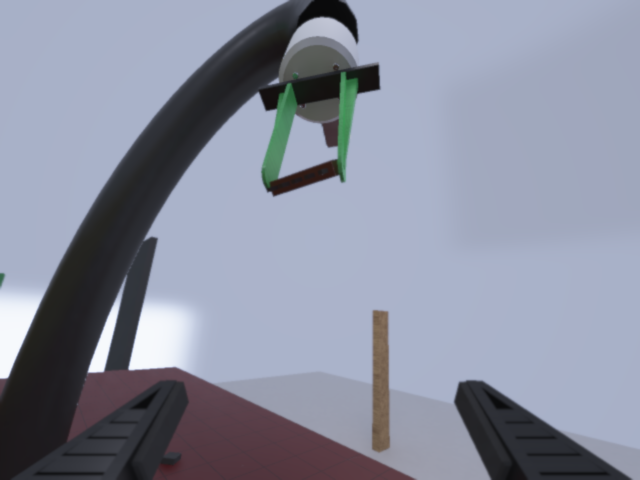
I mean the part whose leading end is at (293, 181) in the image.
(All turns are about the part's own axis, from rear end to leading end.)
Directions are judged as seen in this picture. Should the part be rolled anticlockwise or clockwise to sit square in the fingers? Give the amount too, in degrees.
clockwise, 10.7°
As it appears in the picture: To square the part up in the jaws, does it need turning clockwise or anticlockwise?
clockwise
